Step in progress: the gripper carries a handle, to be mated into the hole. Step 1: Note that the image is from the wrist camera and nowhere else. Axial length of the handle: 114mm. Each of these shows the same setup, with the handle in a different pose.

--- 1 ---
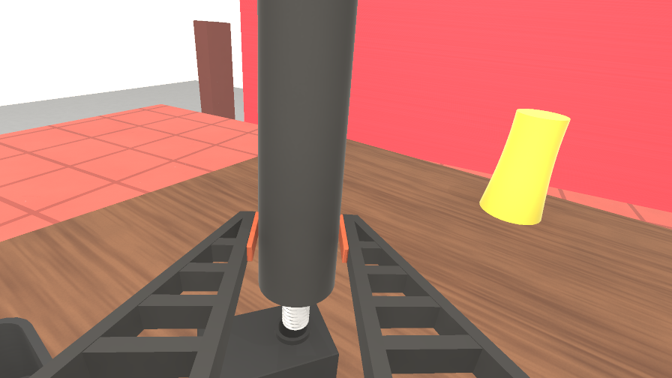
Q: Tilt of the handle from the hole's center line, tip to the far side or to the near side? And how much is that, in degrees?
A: 0°
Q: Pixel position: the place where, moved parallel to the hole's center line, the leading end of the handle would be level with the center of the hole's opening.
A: (295, 322)
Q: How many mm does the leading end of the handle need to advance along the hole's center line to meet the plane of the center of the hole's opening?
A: 1 mm

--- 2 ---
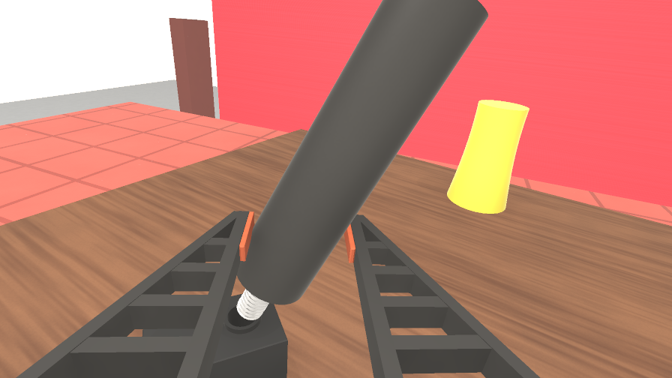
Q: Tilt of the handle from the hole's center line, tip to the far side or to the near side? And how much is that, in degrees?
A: 8° to the far side
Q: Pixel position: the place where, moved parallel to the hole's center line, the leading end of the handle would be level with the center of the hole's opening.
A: (249, 313)
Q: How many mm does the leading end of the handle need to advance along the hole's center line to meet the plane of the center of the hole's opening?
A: 2 mm

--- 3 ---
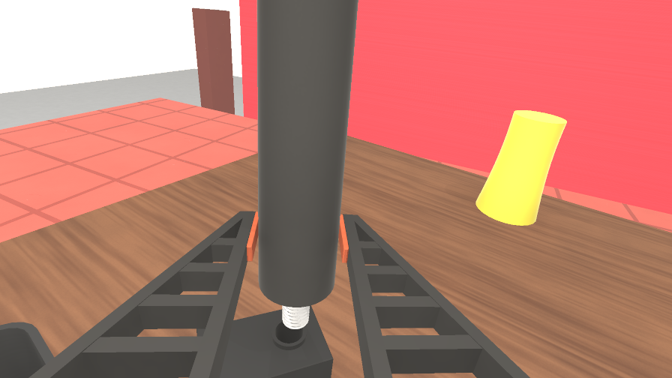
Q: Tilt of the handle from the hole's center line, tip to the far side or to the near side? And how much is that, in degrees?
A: 1° to the near side
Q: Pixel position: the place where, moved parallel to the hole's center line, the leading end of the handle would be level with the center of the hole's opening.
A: (295, 331)
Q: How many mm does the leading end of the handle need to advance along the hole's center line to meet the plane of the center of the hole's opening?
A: 7 mm

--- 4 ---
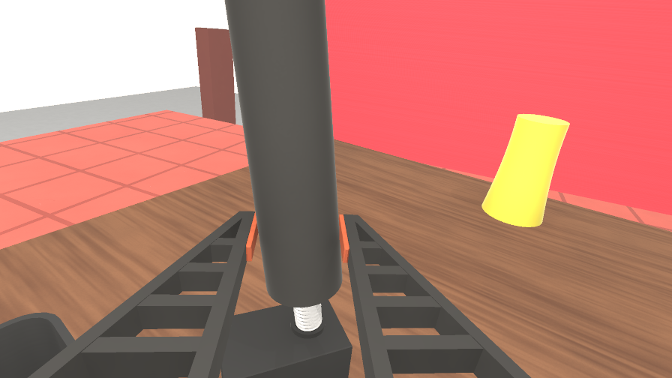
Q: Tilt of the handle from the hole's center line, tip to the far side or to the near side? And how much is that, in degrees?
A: 0°
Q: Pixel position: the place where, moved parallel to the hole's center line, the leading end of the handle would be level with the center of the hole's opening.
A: (308, 329)
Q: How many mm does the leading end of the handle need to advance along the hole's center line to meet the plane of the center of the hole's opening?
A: 4 mm

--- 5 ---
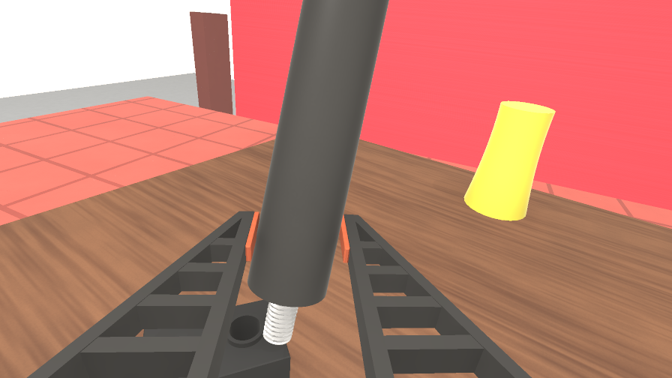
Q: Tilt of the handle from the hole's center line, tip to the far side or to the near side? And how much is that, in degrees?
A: 13° to the near side
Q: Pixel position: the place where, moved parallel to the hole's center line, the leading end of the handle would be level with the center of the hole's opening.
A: (277, 338)
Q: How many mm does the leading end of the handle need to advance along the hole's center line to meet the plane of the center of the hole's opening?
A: 1 mm

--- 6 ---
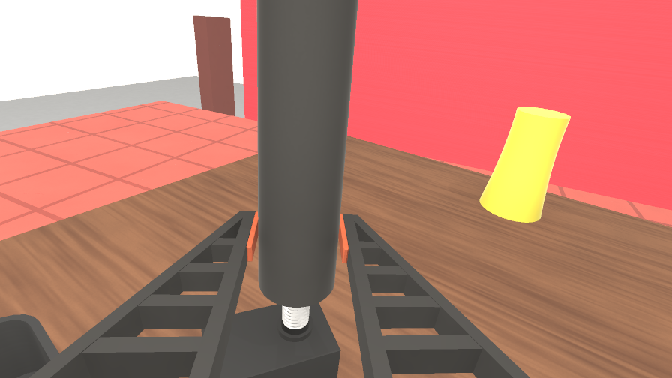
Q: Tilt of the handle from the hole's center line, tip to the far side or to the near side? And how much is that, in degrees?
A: 0°
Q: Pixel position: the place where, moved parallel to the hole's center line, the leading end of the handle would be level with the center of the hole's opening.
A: (295, 322)
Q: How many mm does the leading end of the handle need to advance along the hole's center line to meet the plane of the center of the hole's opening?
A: 2 mm

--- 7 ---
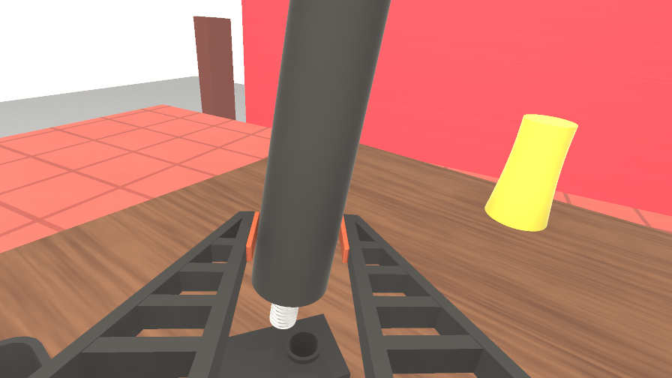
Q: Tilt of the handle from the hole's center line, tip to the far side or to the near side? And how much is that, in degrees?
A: 0°
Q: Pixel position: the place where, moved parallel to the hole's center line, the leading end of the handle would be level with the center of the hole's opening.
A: (282, 331)
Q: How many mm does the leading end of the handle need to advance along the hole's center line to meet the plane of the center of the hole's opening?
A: 7 mm

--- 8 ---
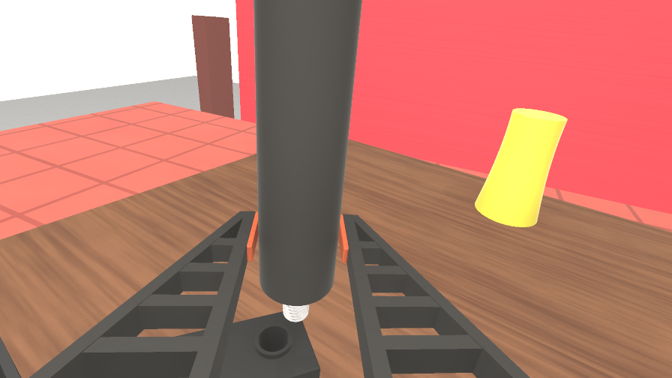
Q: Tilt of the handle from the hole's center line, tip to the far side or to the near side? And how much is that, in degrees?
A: 6° to the far side
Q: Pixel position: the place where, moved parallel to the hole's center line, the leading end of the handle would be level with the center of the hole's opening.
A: (295, 315)
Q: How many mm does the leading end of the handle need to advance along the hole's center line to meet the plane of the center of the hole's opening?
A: 2 mm
